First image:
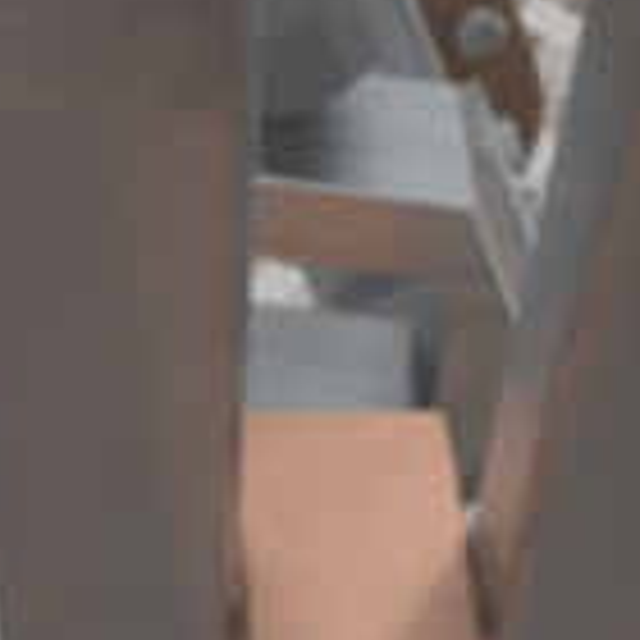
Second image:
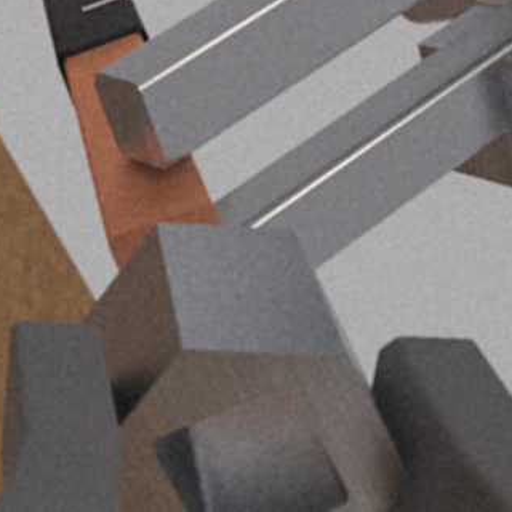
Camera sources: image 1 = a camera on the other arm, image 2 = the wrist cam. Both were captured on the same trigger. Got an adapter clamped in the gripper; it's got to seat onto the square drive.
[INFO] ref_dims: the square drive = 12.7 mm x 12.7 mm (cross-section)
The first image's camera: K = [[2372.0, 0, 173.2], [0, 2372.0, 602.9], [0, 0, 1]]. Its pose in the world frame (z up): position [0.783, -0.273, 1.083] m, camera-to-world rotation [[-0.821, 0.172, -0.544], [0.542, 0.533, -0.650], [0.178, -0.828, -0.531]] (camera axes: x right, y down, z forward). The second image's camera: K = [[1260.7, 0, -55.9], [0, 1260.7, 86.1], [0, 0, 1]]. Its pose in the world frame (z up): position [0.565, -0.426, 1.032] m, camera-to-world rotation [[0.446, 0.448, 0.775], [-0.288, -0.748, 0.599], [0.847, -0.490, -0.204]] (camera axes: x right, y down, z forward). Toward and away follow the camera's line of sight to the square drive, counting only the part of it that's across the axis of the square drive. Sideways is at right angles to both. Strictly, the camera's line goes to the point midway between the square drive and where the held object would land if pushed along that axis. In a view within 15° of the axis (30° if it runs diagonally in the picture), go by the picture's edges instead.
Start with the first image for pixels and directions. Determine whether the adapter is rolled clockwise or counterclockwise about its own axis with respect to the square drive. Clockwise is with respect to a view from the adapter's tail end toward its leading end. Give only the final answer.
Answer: counterclockwise

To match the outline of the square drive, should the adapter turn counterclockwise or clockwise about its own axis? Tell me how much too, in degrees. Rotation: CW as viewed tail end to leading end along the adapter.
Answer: 7 deg clockwise

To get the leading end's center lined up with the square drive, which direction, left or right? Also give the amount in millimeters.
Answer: 1.3 mm left

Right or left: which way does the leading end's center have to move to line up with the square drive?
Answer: left

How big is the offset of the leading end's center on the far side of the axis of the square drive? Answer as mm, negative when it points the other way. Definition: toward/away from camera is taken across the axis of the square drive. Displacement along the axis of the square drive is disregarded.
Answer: -1.5

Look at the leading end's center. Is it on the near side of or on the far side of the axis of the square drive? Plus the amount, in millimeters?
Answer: 1.5 mm to the near side

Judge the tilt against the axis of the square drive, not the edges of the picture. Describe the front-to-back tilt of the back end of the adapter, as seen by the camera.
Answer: Leaning away from the camera

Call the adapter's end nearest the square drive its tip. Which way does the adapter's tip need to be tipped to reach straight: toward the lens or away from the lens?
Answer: Away from the lens, by 3°.

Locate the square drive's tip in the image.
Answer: (333, 505)

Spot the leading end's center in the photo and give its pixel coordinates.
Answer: (338, 363)

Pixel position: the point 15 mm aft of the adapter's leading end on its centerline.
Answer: (337, 274)

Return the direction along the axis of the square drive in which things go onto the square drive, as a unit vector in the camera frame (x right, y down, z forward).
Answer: [0.00, 0.54, -0.84]

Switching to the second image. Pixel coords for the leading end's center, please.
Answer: (213, 326)

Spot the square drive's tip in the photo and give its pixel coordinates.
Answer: (176, 266)

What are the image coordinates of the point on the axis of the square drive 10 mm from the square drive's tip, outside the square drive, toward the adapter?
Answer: (191, 313)

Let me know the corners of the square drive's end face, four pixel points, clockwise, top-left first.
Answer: (105, 239), (212, 202), (245, 293), (141, 328)

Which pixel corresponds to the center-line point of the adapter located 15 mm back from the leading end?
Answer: (235, 412)

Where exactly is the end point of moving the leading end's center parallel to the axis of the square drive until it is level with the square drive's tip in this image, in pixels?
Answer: (187, 253)

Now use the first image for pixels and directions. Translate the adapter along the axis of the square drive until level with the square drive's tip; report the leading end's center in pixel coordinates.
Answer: (353, 480)

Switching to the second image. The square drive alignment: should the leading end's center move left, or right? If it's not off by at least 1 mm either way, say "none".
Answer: left

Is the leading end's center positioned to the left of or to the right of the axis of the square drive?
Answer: right

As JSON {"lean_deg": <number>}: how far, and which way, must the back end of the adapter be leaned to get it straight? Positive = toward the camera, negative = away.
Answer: {"lean_deg": -3}

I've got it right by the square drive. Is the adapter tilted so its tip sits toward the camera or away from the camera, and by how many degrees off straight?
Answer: Tip away from the camera, 3°

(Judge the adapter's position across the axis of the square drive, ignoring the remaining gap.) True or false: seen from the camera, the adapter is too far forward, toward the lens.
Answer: True
